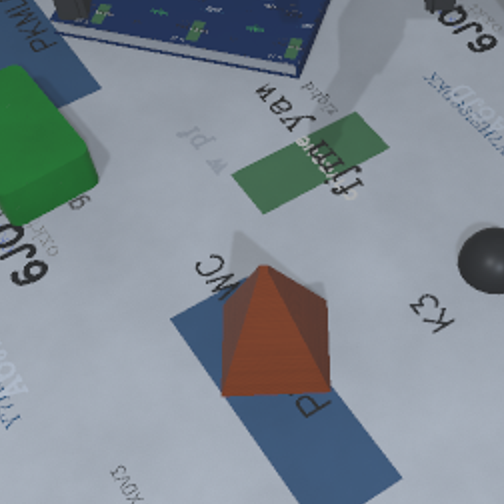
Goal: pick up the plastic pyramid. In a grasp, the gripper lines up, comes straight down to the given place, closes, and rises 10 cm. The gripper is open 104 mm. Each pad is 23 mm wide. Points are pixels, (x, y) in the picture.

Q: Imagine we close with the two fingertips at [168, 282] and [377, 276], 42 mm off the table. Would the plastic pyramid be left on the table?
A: No
